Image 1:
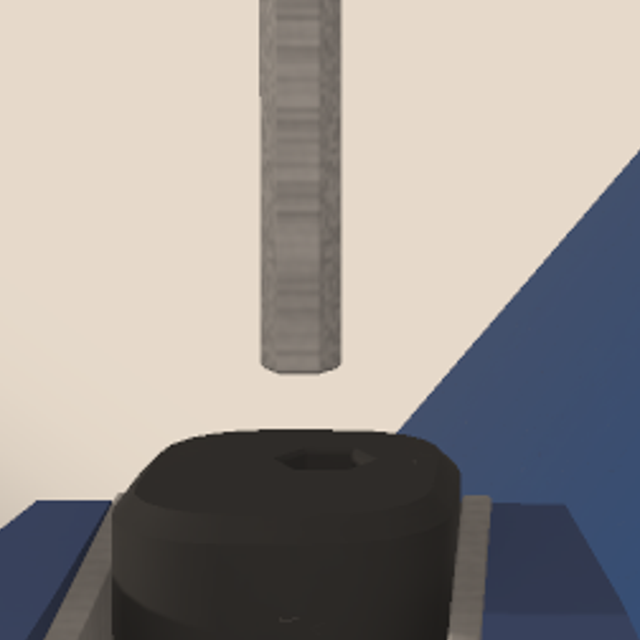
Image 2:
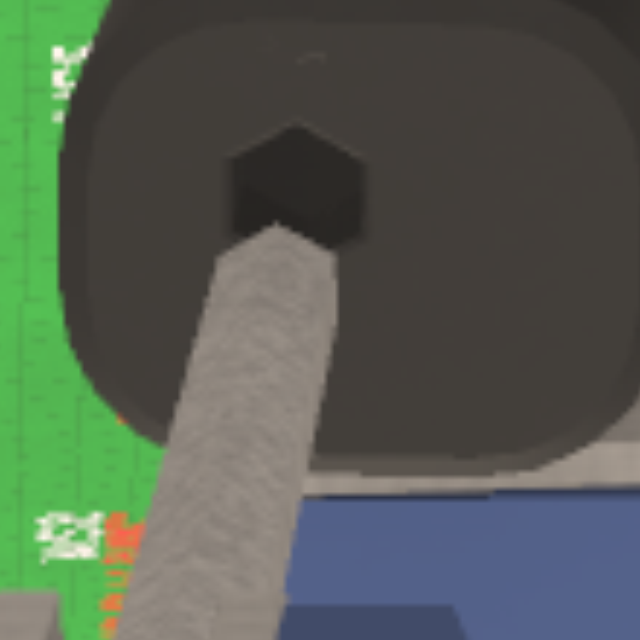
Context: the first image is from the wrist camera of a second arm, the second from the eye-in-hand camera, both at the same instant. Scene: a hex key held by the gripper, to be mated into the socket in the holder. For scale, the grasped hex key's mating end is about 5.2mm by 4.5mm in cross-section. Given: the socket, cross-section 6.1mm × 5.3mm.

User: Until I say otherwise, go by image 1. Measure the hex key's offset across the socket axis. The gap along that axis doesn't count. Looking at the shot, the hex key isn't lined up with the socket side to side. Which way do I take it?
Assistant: Right
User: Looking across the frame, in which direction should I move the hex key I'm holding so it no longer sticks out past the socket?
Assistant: To the right.
